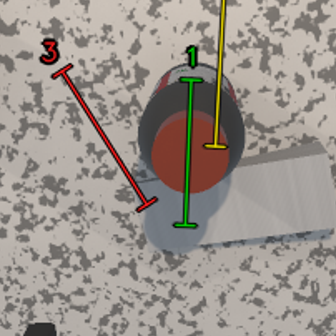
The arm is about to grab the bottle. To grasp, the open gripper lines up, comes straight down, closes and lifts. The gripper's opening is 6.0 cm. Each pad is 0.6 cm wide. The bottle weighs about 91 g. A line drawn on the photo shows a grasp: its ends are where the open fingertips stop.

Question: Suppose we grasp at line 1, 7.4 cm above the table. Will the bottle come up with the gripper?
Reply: Yes
